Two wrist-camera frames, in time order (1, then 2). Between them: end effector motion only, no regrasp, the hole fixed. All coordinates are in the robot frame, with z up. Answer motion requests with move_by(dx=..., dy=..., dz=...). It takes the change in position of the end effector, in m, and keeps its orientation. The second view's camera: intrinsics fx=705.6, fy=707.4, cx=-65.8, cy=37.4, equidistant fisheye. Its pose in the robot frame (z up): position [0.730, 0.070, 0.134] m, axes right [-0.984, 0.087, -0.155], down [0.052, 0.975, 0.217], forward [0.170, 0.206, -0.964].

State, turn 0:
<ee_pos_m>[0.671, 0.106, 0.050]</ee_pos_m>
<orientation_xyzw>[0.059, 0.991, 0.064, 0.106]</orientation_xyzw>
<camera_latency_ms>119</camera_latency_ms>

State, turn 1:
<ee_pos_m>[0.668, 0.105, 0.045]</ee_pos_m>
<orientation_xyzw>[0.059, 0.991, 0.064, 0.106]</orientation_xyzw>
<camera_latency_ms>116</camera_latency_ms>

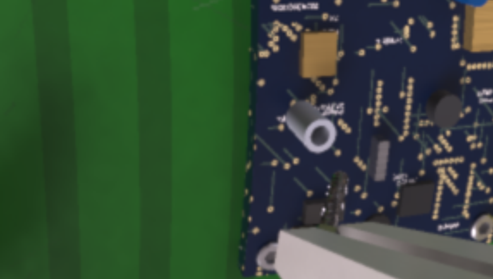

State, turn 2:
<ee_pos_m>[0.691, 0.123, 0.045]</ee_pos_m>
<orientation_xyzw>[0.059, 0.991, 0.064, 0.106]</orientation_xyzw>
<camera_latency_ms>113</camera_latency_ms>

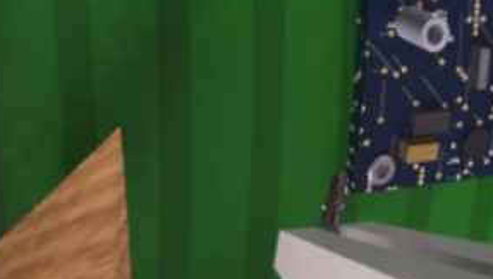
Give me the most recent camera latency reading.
113 ms
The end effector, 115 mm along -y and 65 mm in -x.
move_by(dx=-0.065, dy=-0.115, dz=0.000)
